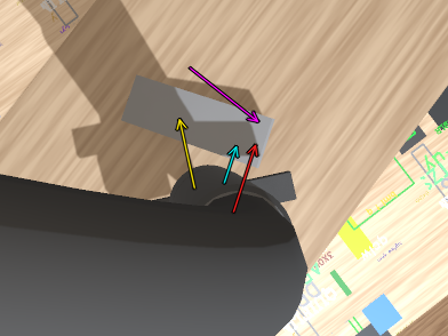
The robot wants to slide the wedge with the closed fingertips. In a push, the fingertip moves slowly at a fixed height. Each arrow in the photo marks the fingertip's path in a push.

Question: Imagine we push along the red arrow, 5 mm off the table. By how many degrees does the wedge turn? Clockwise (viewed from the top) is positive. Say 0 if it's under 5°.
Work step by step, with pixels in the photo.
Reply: The push goes from [233, 212] to [255, 145].
In the photo, it goes mostly up.
The center of mass is at [212, 125].
The push's line passes right of the center of mass.
Pushing up, right of the center of mass, turns it counterclockwise.
Answer: -18
